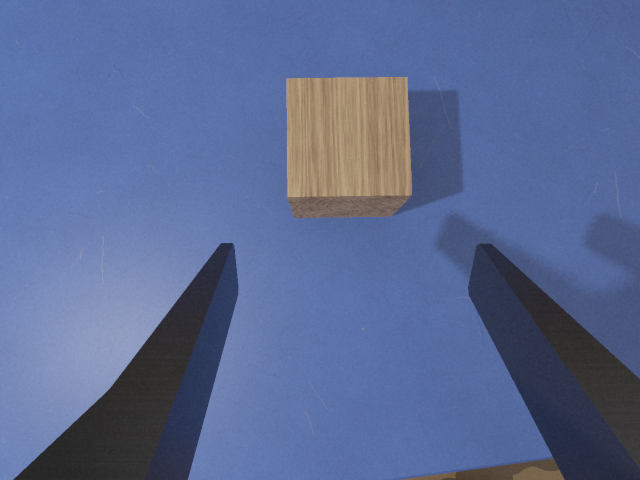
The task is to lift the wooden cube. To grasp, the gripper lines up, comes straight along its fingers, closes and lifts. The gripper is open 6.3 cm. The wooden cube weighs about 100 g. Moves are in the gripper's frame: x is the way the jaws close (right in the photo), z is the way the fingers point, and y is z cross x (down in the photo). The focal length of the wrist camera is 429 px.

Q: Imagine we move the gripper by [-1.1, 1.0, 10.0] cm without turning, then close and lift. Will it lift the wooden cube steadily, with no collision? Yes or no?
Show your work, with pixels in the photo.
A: Open fingertips: [249, 174] and [379, 175]
Their height above the table: 4.0 cm
Way in: a finger hits the wooden cube at [385, 195].
Answer: No

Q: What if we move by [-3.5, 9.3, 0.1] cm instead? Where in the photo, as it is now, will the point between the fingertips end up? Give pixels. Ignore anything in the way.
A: [249, 477]

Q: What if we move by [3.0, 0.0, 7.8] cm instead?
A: [410, 171]

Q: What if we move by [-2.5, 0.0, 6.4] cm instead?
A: [278, 182]
